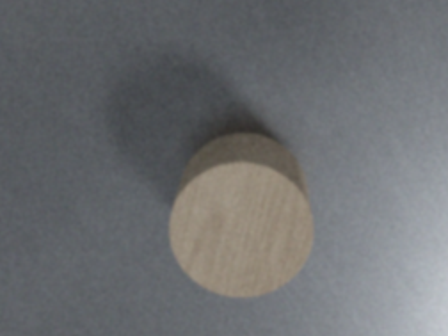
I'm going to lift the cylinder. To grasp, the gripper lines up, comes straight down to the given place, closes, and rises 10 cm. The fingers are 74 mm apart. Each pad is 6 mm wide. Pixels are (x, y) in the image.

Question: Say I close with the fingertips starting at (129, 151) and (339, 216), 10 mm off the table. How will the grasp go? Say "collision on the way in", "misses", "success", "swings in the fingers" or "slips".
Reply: success
